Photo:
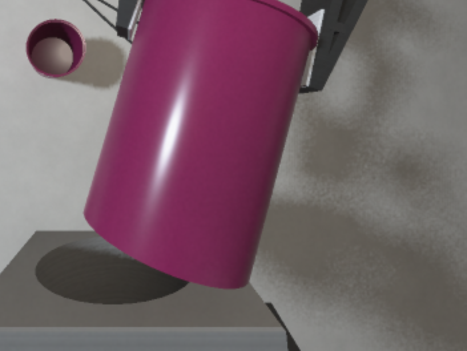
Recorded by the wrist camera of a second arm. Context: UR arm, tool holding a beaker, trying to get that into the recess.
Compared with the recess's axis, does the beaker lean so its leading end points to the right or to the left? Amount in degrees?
Left, 18°
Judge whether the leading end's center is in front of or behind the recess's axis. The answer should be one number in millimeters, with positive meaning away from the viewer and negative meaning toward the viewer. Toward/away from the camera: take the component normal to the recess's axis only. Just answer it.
-24.0
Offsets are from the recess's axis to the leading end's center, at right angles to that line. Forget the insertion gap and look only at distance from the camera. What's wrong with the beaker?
Too close to the camera.
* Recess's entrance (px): (116, 262)
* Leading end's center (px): (162, 237)
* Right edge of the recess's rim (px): (195, 263)
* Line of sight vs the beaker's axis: 75°
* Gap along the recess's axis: 15.7 mm
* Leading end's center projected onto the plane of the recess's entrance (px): (164, 296)
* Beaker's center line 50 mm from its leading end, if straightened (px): (159, 74)
